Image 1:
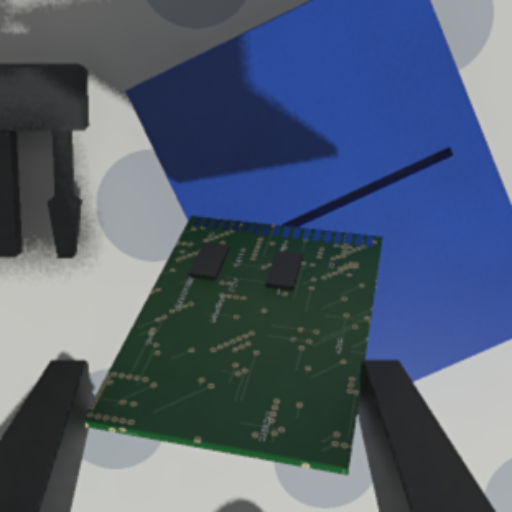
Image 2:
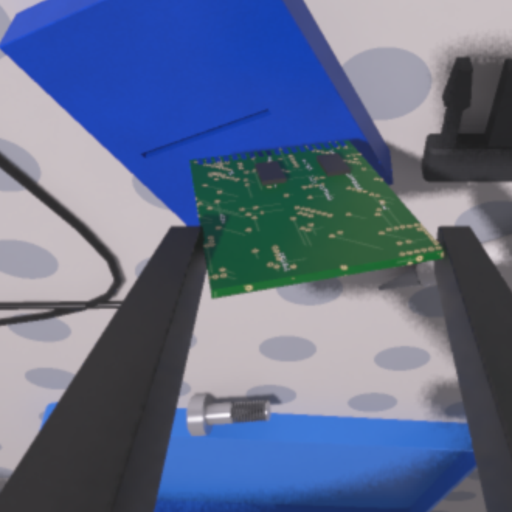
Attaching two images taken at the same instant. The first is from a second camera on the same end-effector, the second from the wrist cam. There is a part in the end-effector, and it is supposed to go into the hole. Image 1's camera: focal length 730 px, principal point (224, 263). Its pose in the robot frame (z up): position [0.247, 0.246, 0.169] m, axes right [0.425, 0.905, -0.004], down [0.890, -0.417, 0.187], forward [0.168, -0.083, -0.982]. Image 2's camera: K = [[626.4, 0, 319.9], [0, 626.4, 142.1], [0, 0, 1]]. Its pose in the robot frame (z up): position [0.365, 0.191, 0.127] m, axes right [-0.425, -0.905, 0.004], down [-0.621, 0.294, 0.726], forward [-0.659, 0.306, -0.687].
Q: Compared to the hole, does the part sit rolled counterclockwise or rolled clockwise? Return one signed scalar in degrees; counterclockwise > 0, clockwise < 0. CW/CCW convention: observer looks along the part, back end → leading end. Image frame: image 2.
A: -26
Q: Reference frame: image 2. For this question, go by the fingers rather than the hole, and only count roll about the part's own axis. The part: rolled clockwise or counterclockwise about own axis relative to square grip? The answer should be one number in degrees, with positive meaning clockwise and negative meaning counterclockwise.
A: -2
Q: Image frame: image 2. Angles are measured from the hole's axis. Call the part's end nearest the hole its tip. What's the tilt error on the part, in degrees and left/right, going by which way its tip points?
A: 9° left
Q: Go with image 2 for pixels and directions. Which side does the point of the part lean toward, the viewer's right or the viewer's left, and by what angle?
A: The viewer's left, 9°
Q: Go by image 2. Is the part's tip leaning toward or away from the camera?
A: It's leaning away from the camera.
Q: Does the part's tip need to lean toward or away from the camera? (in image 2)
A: It needs to lean toward the camera.
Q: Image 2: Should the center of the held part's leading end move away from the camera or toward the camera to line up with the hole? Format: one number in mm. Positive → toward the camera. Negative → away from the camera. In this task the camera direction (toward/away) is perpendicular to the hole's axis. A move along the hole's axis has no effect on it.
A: -9.7
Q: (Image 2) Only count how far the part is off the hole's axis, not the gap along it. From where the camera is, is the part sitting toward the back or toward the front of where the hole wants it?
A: front
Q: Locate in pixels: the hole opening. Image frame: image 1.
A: (366, 190)
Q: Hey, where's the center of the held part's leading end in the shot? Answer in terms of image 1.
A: (284, 228)
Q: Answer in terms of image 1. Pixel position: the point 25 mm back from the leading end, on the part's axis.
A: (257, 308)
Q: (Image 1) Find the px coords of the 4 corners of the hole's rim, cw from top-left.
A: (281, 224), (450, 146), (453, 155), (285, 233)
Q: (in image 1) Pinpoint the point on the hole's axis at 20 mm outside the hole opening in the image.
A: (387, 199)
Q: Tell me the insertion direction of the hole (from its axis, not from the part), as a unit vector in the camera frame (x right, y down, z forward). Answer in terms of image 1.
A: [0.00, -0.19, 0.98]
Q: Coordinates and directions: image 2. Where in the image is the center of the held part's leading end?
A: (271, 152)
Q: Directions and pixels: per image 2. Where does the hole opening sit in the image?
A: (204, 134)
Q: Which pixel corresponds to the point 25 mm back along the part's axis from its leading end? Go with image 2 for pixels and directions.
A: (292, 195)
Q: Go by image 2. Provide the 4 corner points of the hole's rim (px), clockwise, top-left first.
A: (140, 153), (267, 108), (272, 114), (145, 158)
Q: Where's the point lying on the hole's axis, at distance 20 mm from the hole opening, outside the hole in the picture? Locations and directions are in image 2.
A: (193, 195)
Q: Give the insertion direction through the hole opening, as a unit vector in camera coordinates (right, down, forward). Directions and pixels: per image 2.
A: [0.00, -0.73, 0.69]
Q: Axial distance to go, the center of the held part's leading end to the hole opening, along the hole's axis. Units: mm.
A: 12.3 mm
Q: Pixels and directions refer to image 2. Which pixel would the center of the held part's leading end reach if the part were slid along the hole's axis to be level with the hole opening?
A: (273, 116)
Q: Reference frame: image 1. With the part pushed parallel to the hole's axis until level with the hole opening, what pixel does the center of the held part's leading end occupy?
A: (279, 220)
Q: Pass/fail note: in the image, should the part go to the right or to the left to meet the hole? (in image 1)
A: To the right
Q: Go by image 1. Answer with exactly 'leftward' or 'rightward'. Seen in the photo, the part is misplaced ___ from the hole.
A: leftward
